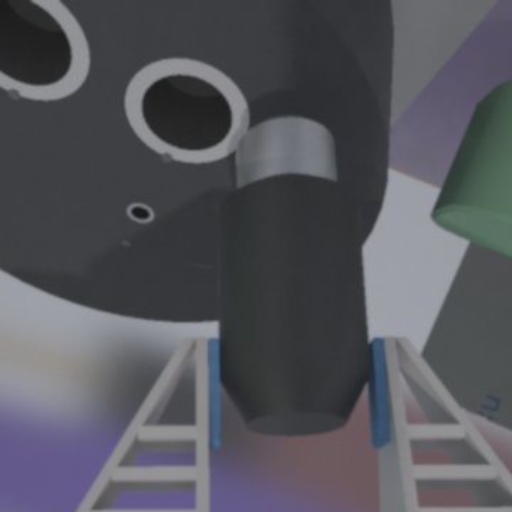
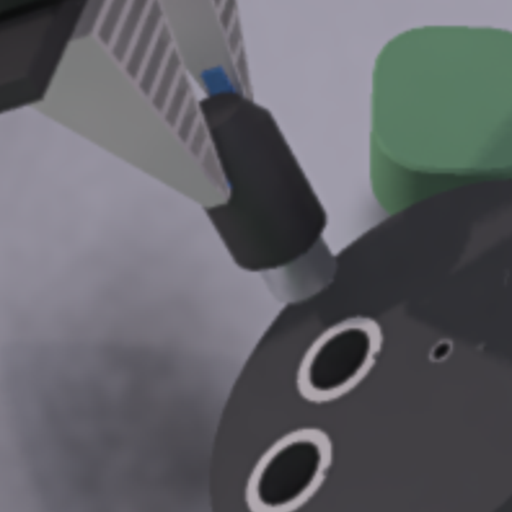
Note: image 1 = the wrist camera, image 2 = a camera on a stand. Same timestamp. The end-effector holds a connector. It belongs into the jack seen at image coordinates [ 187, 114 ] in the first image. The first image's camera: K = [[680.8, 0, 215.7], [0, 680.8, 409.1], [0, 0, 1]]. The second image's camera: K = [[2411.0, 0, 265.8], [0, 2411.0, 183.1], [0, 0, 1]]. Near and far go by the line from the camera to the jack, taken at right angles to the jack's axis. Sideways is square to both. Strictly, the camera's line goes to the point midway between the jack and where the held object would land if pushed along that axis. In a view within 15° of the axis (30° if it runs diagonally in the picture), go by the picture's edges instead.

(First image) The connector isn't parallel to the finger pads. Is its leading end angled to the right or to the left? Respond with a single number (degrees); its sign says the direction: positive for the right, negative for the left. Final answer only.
0

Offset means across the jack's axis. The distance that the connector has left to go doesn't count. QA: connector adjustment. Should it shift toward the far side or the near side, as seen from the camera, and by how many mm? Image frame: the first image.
Far side, 6 mm

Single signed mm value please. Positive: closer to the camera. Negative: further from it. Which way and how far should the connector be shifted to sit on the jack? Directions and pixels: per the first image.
-6

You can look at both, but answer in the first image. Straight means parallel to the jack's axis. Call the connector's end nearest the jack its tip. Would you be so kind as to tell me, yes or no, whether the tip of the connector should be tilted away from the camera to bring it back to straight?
Yes

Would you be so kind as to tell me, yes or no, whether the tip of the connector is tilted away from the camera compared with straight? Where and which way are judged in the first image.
No

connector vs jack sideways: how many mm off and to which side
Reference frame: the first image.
16 mm, right

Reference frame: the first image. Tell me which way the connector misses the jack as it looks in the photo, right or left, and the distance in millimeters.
Right, 16 millimeters

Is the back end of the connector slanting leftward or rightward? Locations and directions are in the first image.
It slants rightward.

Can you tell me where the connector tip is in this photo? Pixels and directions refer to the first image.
[284, 137]

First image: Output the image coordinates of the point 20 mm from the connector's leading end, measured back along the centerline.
[289, 251]

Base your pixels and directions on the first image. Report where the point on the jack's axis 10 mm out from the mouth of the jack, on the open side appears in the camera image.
[177, 157]

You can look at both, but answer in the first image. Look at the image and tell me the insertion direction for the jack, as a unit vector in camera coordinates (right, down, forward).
[0.14, -0.89, 0.43]

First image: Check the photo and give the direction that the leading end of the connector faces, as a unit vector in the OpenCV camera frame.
[-0.01, -0.97, 0.26]

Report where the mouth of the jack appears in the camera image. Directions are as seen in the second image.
[339, 359]

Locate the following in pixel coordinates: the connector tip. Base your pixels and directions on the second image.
[308, 286]

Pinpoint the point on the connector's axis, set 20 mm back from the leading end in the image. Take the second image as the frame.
[267, 214]

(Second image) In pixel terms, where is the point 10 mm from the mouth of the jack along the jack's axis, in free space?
[310, 331]

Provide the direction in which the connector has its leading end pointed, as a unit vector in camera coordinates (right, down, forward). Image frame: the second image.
[0.43, 0.77, 0.47]

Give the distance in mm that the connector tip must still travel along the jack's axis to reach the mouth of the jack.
7 mm

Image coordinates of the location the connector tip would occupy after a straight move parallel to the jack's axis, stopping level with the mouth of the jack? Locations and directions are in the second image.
[329, 307]

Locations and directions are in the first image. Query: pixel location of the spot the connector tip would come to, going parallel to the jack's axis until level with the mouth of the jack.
[288, 105]

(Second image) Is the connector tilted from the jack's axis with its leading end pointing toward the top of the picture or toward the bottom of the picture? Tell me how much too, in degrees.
Down, 13°

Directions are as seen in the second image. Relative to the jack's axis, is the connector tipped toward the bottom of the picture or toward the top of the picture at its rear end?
Up
